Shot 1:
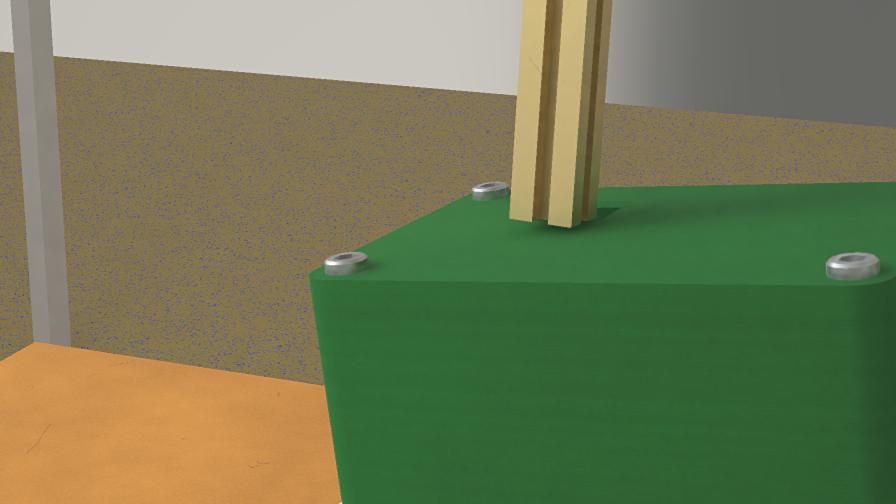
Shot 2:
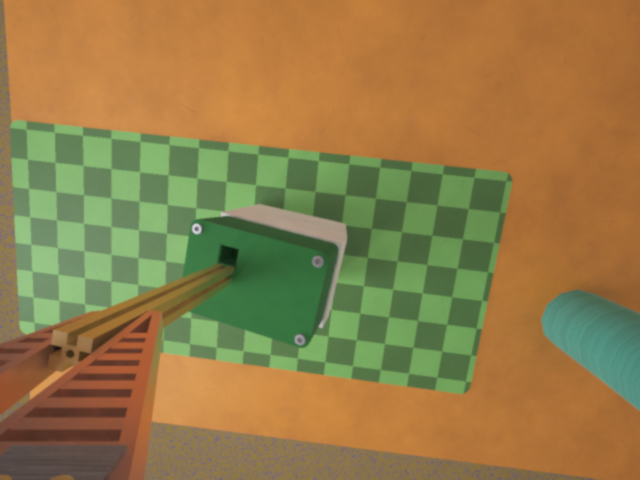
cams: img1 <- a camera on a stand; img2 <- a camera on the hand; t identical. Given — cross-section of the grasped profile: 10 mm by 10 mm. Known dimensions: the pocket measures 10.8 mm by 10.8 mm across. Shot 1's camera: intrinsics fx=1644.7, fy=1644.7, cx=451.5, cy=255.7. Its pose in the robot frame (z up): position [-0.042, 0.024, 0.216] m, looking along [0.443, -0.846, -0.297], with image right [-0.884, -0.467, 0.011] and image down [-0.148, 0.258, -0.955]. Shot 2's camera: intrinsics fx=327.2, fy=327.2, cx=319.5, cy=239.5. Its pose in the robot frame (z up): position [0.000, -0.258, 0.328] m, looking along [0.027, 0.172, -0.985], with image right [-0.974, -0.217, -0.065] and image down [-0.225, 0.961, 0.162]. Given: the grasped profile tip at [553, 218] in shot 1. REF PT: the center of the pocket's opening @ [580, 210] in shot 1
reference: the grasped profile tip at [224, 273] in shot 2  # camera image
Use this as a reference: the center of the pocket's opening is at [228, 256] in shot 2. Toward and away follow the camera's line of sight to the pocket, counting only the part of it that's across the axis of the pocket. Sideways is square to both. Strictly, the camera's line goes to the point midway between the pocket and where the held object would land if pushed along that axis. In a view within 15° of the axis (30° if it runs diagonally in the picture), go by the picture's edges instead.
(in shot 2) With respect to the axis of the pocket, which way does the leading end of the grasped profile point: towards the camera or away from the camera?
away

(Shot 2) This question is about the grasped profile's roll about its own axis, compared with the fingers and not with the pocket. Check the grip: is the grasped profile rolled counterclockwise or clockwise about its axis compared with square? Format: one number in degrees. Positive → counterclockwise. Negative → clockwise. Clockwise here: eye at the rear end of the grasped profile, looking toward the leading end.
-12

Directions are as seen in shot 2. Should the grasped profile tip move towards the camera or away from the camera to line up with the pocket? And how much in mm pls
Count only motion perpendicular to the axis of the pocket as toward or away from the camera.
towards, 5.9 mm

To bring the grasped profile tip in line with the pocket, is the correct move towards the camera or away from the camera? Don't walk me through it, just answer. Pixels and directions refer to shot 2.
towards
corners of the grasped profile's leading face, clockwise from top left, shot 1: [509, 218], [536, 208], [596, 217], [571, 227]
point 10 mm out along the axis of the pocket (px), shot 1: [573, 147]
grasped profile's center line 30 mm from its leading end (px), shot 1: [567, 17]
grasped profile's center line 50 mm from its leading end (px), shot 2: [185, 294]
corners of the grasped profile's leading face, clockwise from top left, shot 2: [217, 263], [234, 267], [231, 283], [214, 280]
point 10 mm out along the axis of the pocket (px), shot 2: [219, 259]
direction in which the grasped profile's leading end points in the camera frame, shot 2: [0.04, -0.07, 1.00]
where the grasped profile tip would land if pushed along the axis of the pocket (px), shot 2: [225, 273]
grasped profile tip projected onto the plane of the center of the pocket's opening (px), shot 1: [554, 226]

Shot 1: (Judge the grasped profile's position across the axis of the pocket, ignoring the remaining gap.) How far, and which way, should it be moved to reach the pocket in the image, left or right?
4.3 mm right

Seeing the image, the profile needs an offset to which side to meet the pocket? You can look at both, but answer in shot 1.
The right
